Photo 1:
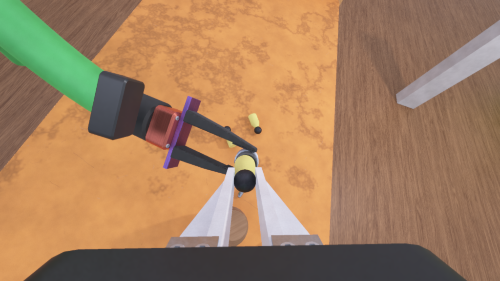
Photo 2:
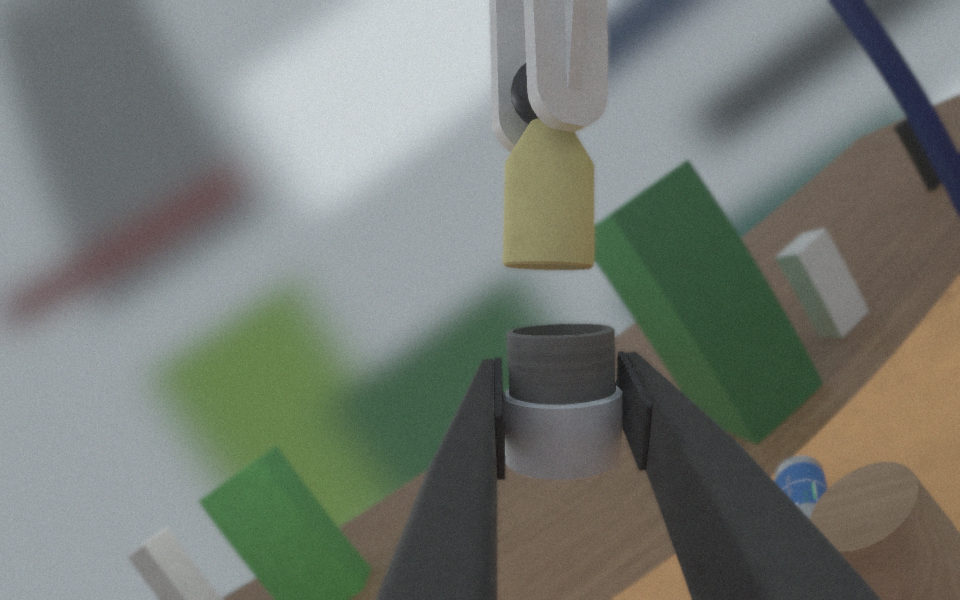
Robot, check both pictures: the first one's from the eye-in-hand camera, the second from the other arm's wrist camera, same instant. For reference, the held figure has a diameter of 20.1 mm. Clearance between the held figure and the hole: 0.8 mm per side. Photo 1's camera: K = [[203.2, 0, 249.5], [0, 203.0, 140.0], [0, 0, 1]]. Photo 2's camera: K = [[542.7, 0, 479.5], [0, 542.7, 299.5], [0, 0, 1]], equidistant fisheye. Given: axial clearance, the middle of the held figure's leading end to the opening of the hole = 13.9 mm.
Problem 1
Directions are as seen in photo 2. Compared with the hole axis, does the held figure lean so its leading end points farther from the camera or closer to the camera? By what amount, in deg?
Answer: 4° closer

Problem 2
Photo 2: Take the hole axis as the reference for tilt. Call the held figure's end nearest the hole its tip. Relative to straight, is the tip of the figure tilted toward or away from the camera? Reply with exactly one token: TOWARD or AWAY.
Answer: TOWARD

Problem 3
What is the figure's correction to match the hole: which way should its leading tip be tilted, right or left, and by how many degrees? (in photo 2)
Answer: Right, 4 degrees

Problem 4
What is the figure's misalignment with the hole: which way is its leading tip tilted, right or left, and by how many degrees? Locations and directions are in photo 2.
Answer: Left, 4 degrees
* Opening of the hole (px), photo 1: (246, 164)
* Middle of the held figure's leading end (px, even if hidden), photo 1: (244, 164)
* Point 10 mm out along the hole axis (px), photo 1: (245, 166)
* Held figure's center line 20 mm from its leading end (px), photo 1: (244, 171)
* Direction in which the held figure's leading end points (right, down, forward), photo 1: [-0.03, -0.19, 0.98]
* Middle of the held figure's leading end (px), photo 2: (548, 267)
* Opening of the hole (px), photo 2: (560, 329)
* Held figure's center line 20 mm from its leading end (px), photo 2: (549, 178)
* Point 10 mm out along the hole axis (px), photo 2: (558, 284)
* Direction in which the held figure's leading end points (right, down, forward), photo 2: [-0.03, 1.00, -0.01]
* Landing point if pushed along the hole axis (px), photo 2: (550, 330)
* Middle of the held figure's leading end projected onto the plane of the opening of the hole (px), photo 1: (245, 161)
